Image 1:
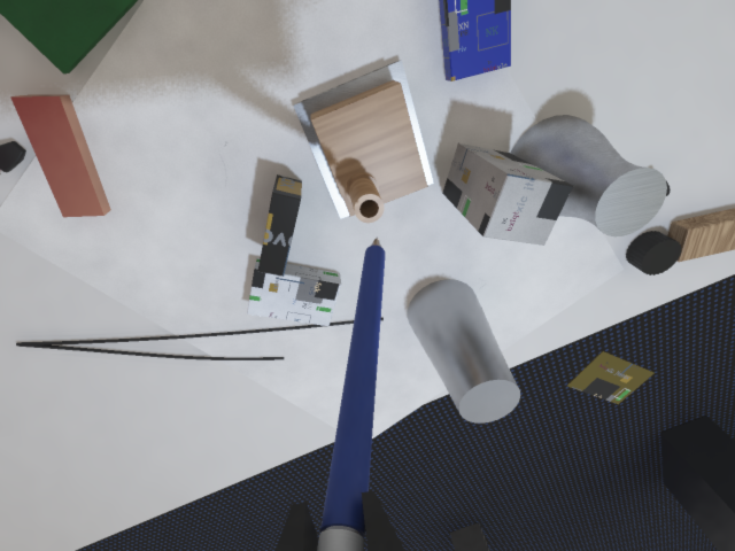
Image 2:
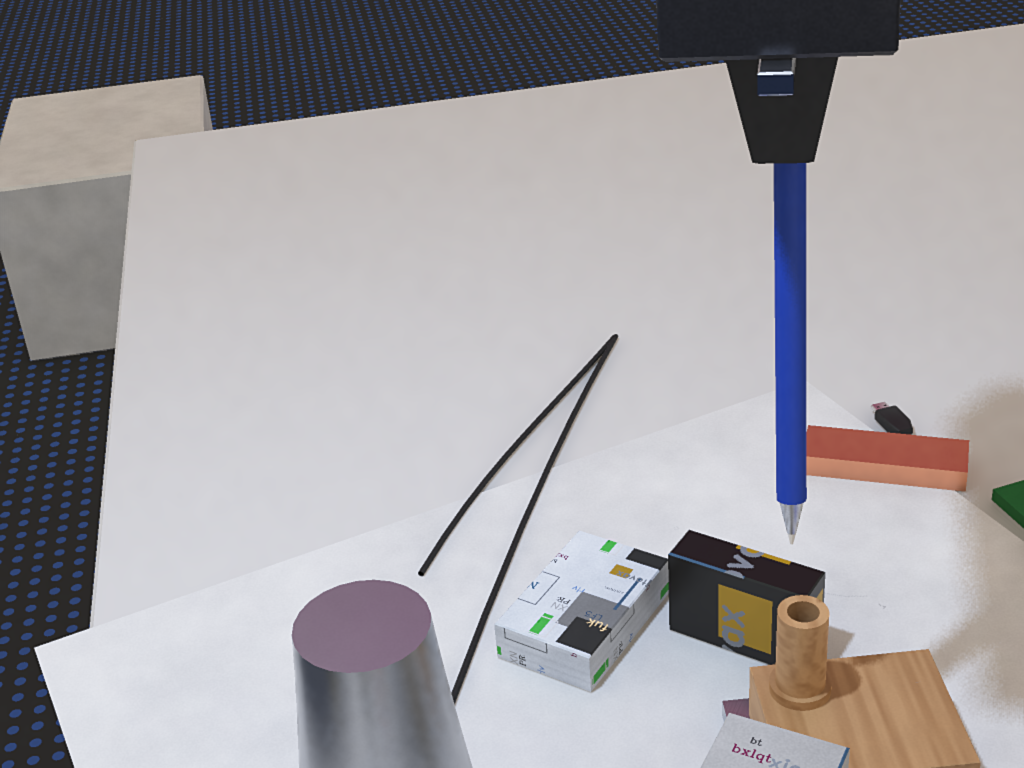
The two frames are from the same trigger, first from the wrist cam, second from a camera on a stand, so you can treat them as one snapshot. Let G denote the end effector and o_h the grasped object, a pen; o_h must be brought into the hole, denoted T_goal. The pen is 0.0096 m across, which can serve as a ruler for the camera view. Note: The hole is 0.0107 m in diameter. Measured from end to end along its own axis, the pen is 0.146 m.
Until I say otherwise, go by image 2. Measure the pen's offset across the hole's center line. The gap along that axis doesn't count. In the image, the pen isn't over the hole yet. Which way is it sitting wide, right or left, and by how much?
Left, 4.6 mm

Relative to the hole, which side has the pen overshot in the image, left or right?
Left

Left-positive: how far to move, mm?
-4.6 mm

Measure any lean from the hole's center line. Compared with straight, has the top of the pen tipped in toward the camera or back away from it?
It has tipped 12 degrees back away from the camera.

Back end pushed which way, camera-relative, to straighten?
Toward the camera.

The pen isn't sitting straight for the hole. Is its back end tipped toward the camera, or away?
Away

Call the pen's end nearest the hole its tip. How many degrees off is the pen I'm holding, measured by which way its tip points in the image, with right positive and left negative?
2°
